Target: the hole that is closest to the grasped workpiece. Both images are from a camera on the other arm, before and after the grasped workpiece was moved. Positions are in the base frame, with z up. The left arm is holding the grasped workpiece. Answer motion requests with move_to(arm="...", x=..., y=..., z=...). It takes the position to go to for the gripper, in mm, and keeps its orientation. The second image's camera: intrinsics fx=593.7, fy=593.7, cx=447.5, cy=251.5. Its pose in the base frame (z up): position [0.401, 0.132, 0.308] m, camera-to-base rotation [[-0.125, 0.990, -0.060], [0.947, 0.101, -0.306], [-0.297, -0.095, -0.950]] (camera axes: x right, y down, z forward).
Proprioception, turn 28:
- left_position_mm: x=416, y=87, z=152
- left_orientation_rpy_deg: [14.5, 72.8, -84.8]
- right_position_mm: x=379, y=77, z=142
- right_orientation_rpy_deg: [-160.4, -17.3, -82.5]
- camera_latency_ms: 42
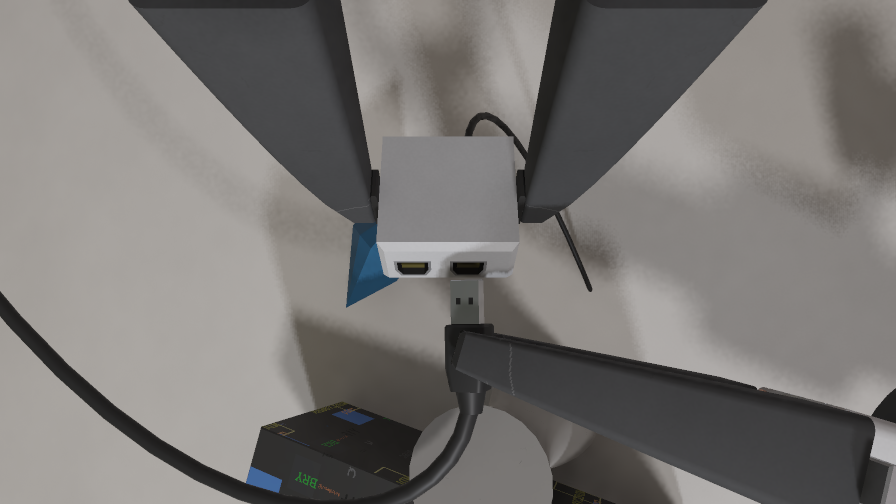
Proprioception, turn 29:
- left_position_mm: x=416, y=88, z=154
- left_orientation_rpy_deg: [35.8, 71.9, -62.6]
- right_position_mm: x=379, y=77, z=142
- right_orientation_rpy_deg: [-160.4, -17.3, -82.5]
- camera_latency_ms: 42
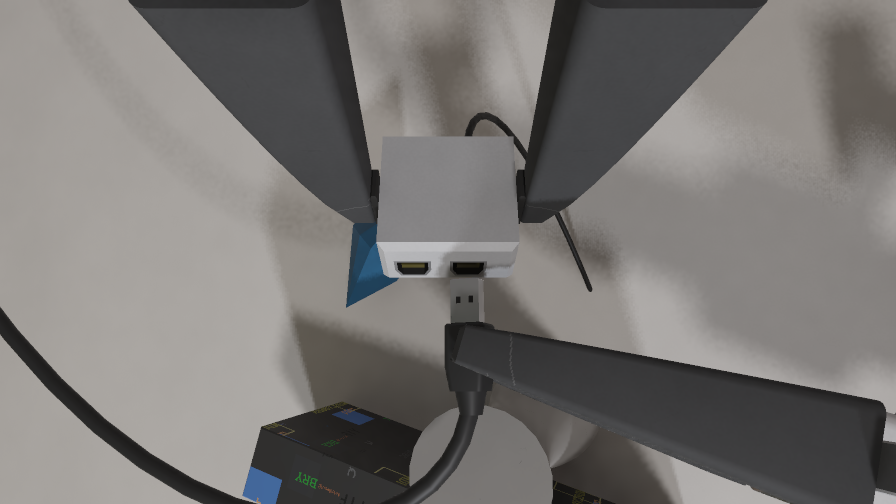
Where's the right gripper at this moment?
x=379, y=77, z=142
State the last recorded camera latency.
42 ms
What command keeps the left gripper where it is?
move_to(arm="left", x=416, y=88, z=154)
